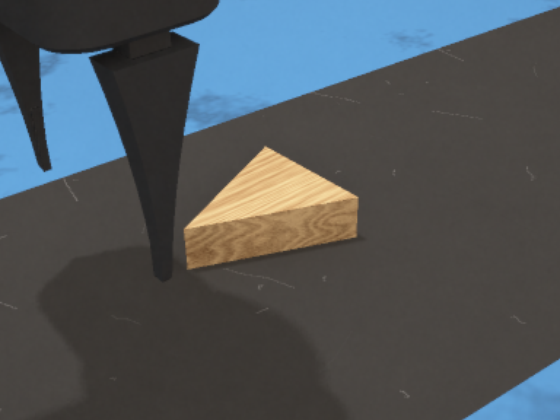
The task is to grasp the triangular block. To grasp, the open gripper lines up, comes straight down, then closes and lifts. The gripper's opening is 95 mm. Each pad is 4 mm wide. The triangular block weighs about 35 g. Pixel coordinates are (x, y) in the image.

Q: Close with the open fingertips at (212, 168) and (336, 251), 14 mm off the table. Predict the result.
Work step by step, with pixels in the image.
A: Way in: clear.
The fingers overlap it by 9 mm from their tips.
Width at the pads: 43 mm
Once gripped, the pads press on it about 25° from head-on.
Weight: about 35 g
Center of mass: (270, 208), 2 mm horizontally from the middle of where it's gripped
The pads can hold that.
Answer: It's held firmly, and lifts cleanly.
